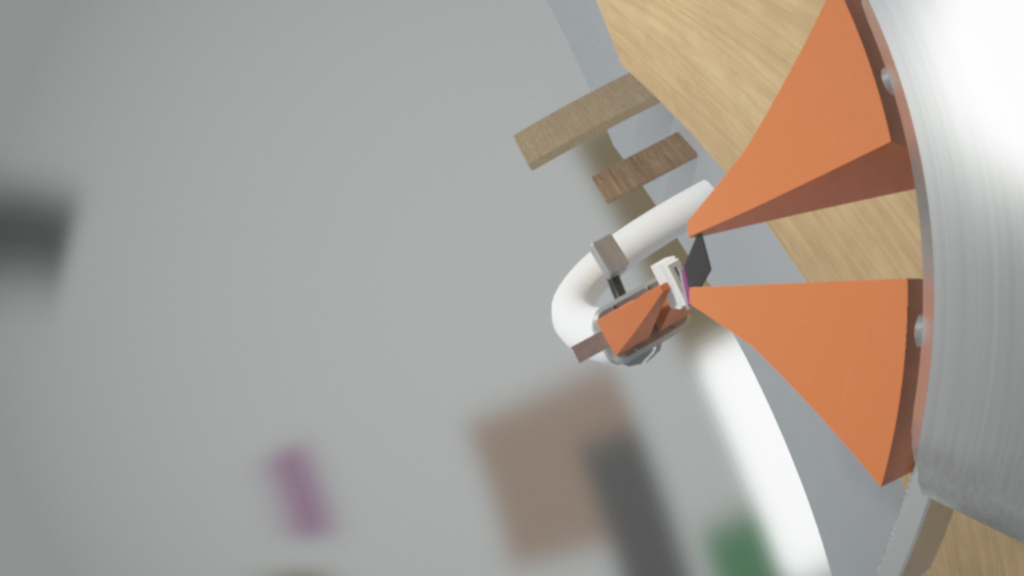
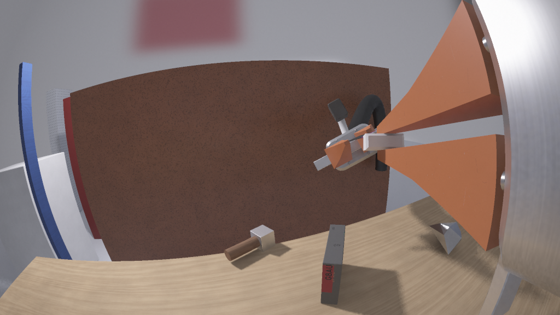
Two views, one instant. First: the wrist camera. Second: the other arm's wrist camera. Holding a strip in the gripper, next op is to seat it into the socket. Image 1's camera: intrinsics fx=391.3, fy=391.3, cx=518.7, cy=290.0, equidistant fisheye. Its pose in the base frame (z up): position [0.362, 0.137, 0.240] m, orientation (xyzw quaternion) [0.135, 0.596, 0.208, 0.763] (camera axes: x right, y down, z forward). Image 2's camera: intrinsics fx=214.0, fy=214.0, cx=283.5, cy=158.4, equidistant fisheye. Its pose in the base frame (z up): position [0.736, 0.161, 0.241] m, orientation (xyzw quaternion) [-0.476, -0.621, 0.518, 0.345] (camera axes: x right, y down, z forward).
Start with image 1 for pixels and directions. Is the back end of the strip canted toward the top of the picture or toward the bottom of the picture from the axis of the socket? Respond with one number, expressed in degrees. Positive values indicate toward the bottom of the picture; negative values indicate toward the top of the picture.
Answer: -24
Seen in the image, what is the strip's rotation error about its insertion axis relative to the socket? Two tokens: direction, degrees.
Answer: clockwise 24
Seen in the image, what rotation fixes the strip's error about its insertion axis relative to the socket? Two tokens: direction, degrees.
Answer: anticlockwise 24
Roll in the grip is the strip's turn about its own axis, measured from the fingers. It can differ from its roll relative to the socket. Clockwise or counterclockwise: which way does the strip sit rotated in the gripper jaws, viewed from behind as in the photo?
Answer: Counterclockwise
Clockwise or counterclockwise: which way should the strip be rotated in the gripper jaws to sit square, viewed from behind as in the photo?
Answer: Clockwise
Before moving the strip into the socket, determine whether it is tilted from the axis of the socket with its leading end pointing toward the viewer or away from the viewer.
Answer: away
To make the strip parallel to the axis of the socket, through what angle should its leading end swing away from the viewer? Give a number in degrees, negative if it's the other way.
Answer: -9
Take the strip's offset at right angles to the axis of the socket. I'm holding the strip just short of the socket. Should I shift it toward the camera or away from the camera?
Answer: I should shift it away from the camera.
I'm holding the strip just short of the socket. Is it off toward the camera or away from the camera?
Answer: It's off toward the camera.
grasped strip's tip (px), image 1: (684, 292)
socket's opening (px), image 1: (682, 282)
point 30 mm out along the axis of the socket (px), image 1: (707, 280)
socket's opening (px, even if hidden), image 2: (379, 143)
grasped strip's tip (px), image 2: (373, 132)
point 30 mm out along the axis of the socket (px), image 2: (374, 146)
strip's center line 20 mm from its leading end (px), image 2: (362, 136)
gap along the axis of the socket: 26 mm
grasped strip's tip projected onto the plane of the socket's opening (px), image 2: (378, 128)
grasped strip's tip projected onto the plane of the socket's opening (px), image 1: (664, 292)
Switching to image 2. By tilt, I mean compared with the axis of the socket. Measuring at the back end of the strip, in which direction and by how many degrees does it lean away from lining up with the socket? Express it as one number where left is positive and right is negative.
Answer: +25°
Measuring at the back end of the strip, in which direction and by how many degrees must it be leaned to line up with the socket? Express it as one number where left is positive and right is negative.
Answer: -25°
